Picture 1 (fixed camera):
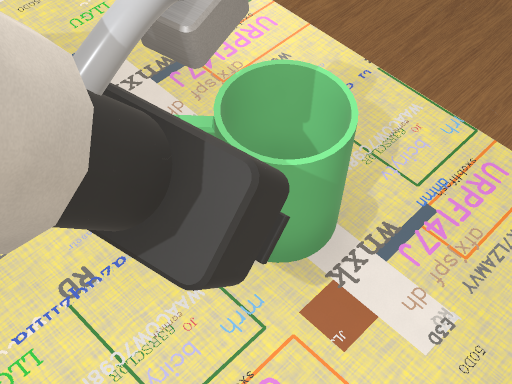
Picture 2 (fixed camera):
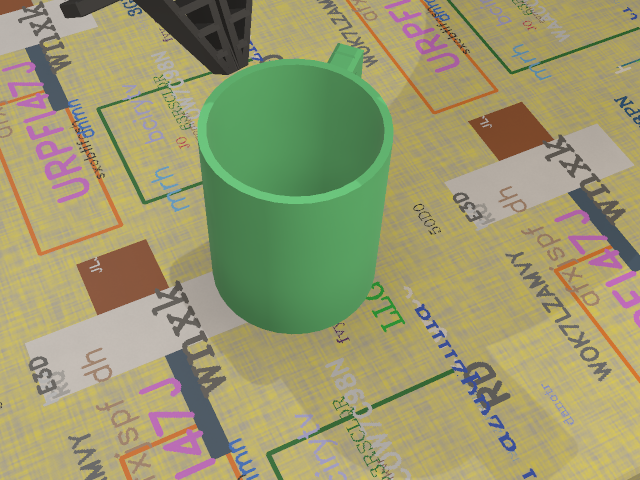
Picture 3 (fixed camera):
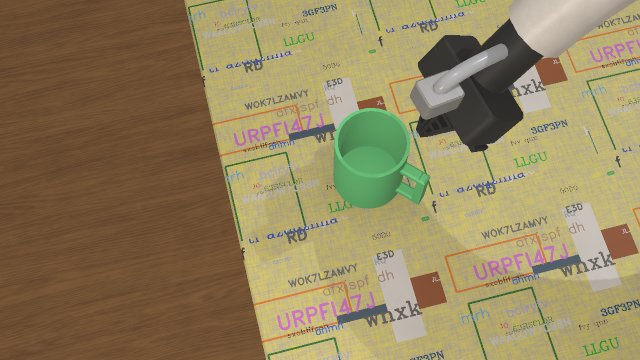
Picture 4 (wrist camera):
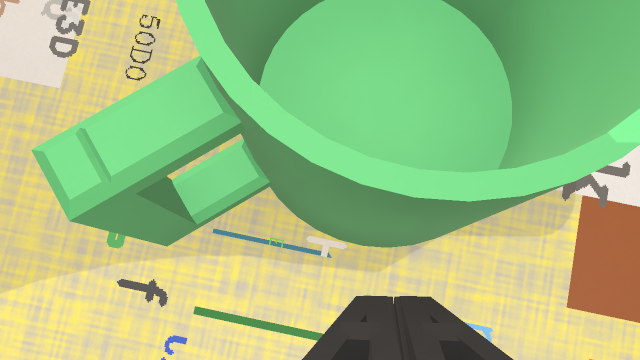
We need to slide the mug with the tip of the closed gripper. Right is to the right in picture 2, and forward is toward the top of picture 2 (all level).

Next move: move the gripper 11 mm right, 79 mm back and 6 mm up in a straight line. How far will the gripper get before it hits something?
About 13 mm
